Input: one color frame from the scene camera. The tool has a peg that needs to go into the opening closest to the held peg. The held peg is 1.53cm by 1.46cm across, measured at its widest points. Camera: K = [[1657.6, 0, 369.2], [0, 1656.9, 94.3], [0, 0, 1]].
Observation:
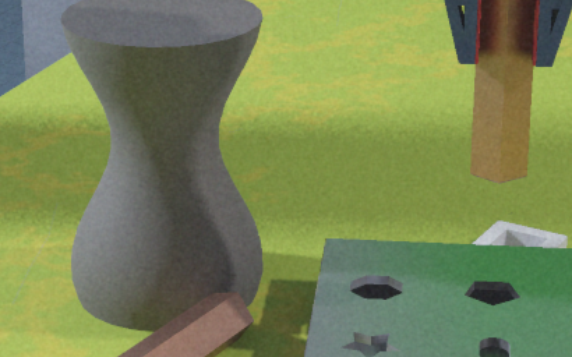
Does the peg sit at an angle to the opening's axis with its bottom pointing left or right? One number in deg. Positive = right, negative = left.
0
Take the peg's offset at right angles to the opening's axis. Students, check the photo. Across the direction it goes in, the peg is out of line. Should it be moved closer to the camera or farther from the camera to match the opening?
Farther
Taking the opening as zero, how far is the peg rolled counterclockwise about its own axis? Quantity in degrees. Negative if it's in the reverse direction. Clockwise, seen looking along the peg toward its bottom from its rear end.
0
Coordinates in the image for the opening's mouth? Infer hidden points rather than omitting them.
(492, 292)
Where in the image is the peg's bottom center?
(498, 173)
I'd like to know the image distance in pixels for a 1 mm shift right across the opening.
3.5
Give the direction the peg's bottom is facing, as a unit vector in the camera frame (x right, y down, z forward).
[-0.02, 0.94, 0.34]
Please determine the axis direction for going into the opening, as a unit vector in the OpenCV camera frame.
[-0.02, 0.94, 0.34]
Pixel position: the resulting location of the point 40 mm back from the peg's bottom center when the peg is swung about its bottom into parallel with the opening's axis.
(505, 33)
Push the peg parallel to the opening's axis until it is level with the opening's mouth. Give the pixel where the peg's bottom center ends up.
(491, 308)
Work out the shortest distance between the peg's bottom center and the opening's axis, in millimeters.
10.2 mm
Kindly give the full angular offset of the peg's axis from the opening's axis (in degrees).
0°
